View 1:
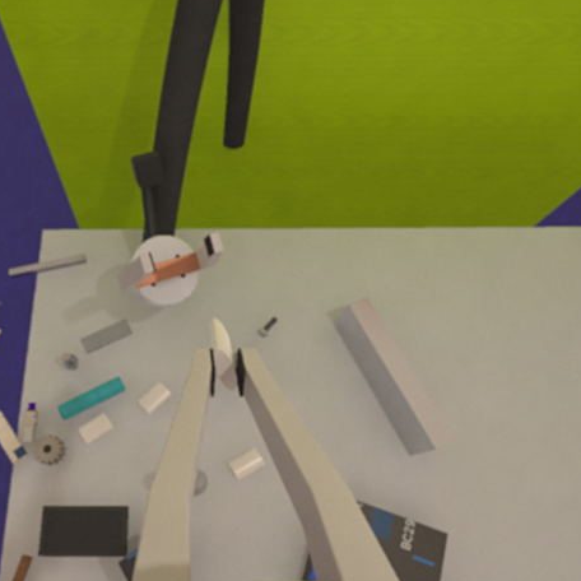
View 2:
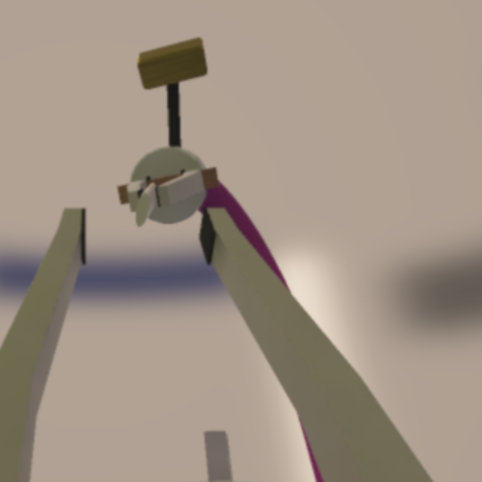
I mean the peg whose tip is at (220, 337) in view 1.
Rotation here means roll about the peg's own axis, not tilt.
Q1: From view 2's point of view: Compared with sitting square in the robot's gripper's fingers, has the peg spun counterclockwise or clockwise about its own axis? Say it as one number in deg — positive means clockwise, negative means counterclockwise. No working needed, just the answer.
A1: 22
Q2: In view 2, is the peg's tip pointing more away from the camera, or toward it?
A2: toward
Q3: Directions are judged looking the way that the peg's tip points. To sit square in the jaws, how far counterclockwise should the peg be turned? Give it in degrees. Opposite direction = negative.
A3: -22
